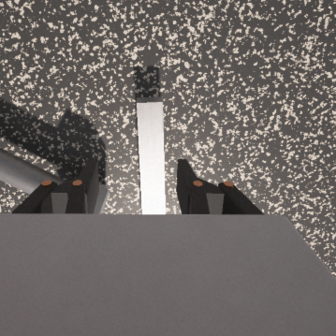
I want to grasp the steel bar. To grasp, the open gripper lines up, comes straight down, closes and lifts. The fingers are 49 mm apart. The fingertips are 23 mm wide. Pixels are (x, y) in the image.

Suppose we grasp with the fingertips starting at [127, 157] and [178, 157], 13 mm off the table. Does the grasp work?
Yes
